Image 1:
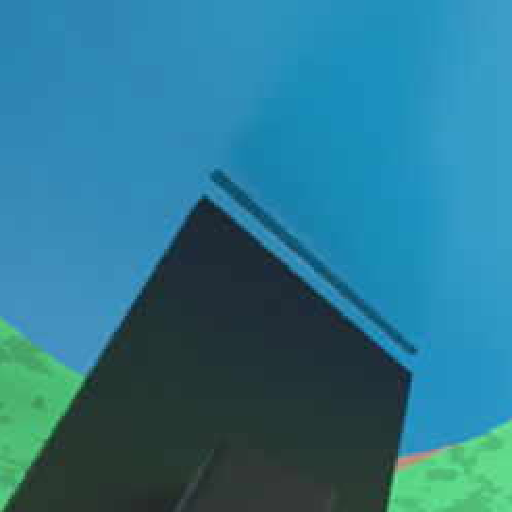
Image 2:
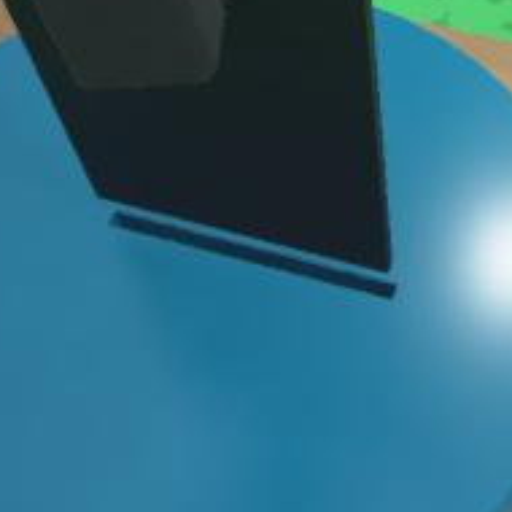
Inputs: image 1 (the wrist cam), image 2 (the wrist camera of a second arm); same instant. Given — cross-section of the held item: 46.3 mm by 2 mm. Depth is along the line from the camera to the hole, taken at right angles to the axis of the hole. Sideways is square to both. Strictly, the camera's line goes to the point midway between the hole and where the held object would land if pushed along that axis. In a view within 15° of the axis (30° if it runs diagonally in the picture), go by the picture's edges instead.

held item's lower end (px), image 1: (319, 298)
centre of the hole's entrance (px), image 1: (327, 276)
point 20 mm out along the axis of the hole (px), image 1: (301, 351)
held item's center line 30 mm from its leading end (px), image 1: (275, 426)
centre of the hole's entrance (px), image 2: (248, 253)
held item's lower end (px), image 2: (242, 230)
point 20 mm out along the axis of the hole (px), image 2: (225, 171)
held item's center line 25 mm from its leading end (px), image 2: (209, 117)
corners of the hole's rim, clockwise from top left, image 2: (113, 210), (396, 284), (391, 298), (106, 223)
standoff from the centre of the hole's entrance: 6 mm
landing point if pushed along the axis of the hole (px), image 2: (249, 253)
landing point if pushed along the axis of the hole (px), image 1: (327, 276)
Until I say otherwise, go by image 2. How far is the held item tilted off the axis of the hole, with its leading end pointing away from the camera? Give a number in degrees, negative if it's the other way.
0
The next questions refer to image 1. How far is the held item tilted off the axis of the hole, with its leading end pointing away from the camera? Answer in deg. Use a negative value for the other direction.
0
